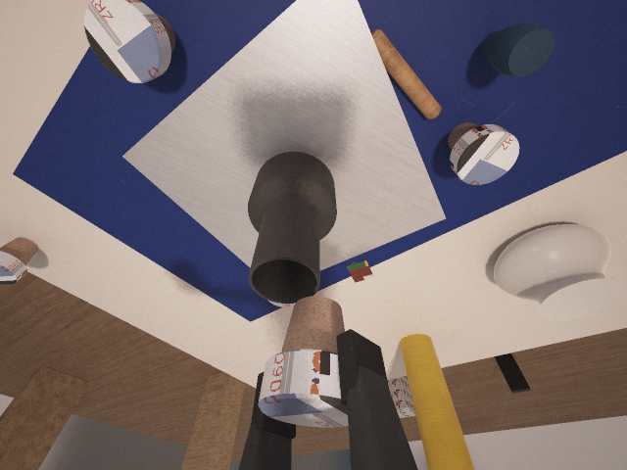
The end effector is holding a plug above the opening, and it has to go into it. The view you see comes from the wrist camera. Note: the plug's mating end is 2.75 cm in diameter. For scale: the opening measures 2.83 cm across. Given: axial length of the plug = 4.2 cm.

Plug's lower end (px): [317, 309]
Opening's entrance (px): [284, 282]
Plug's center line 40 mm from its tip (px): [311, 407]
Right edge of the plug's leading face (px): [341, 312]
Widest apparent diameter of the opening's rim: 65 px
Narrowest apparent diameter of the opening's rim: 42 px
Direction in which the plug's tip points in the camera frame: [0.08, -0.70, 0.71]
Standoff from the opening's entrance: 0.0029 m
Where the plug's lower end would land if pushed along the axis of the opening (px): [317, 304]
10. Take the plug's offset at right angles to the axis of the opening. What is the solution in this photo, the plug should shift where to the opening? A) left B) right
A
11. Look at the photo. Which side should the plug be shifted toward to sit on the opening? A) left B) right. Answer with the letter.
A
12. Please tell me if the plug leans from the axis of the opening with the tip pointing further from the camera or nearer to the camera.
Nearer
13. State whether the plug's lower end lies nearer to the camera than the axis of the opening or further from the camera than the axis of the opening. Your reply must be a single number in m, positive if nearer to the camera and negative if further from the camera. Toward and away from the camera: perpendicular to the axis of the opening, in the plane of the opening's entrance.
-0.0151
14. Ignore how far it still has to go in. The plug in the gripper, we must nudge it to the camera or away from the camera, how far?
To the camera, 15.1 mm.
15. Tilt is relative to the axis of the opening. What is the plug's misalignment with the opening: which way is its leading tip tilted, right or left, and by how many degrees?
Right, 3 degrees
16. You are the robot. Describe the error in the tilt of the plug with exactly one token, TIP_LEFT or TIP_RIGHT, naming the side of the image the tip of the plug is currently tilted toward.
TIP_RIGHT
